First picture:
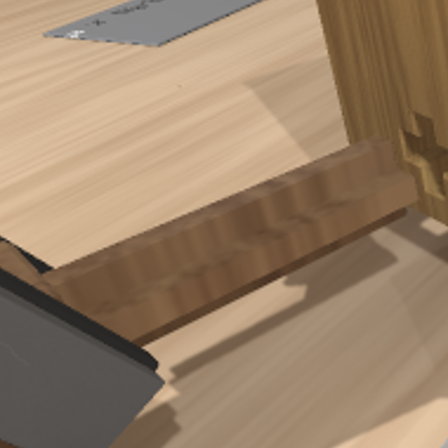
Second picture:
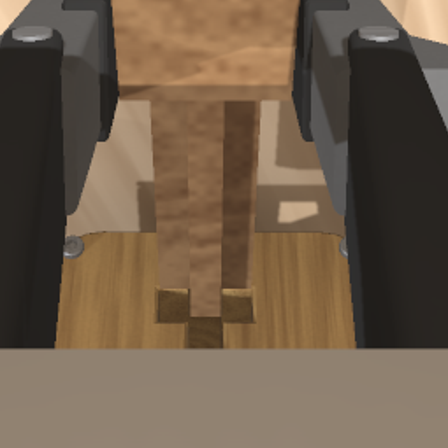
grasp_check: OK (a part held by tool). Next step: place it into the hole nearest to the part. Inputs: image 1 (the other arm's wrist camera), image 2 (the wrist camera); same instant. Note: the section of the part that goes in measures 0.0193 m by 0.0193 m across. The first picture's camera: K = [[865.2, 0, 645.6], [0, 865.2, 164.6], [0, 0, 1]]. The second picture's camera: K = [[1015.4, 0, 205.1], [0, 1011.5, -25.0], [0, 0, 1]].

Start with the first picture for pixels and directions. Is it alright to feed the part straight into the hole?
Yes. It's lined up and straight, so push it straight in.
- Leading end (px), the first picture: (393, 174)
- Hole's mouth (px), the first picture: (428, 156)
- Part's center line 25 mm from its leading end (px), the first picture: (293, 220)
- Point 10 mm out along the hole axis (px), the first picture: (392, 172)
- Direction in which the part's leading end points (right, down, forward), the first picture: [0.66, -0.38, 0.65]
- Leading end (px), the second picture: (205, 276)
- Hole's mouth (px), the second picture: (205, 304)
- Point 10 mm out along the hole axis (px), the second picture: (205, 279)
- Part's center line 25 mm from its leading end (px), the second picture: (205, 206)
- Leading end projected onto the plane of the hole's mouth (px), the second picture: (205, 302)
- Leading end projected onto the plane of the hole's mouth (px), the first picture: (428, 158)
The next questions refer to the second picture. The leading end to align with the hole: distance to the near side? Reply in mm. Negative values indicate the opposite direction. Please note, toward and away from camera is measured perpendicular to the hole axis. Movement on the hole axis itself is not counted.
0.6
